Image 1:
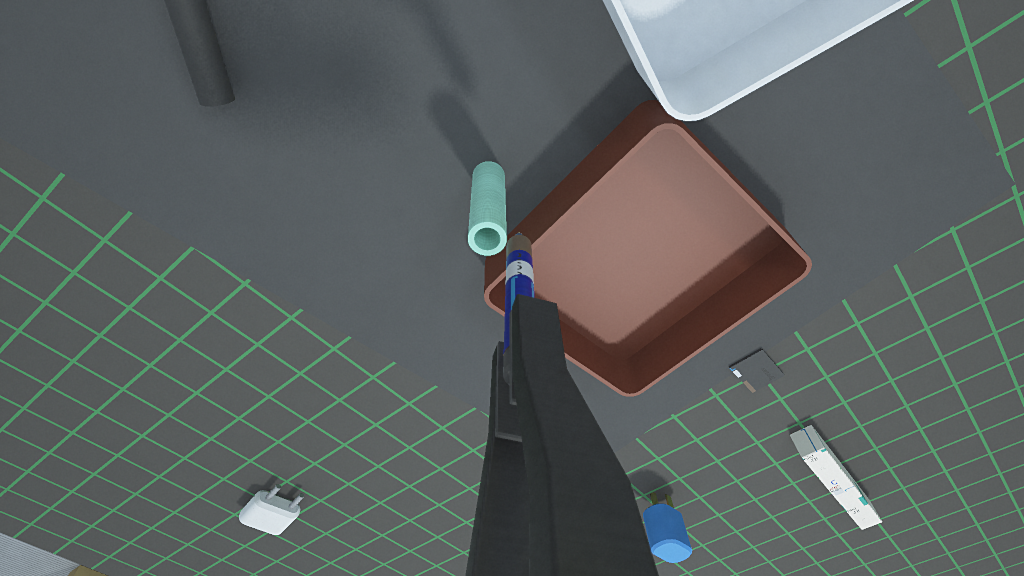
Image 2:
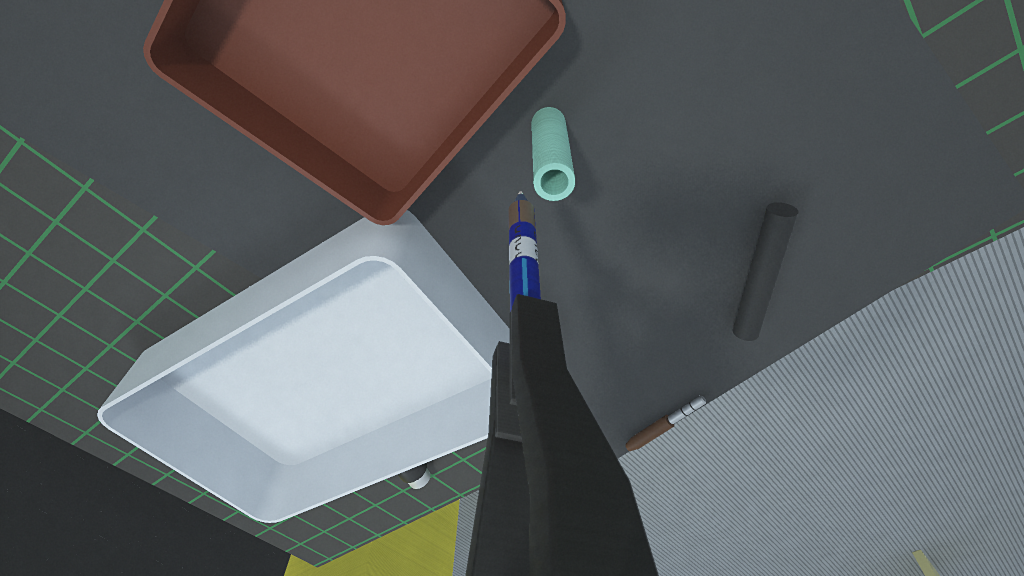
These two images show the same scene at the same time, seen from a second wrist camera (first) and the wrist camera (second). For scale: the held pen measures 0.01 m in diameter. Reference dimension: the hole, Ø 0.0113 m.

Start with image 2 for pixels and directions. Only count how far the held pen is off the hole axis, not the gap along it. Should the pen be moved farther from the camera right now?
No
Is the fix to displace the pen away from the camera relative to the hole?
No
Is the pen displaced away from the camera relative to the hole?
Yes
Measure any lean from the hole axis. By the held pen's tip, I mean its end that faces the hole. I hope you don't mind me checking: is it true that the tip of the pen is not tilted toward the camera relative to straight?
No
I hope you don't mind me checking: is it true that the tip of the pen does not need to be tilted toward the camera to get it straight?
Yes
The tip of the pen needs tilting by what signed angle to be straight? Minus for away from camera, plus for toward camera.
-6.2°
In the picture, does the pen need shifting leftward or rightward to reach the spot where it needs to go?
It needs shifting rightward.
